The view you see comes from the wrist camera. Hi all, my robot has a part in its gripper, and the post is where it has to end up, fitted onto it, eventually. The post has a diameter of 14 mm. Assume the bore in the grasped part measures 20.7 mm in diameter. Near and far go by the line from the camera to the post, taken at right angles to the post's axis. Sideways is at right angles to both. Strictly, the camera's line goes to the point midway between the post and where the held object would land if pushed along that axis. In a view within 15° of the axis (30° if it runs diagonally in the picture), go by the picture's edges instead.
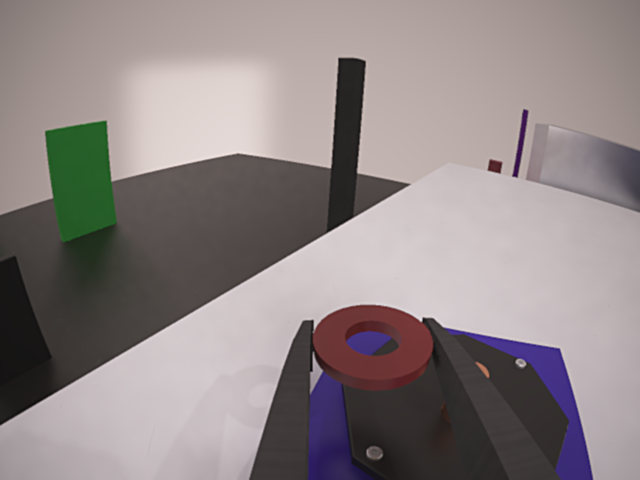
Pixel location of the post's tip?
(473, 372)

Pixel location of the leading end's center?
(372, 348)

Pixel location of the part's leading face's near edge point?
(351, 387)

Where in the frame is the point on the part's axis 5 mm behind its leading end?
(373, 338)

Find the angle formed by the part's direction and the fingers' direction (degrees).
90.0

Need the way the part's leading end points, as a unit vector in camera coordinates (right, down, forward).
[0.00, 0.92, 0.39]

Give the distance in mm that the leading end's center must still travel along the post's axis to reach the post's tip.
12 mm

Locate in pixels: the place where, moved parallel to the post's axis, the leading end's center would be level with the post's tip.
(367, 371)

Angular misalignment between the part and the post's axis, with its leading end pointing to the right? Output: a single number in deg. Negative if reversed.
3.1
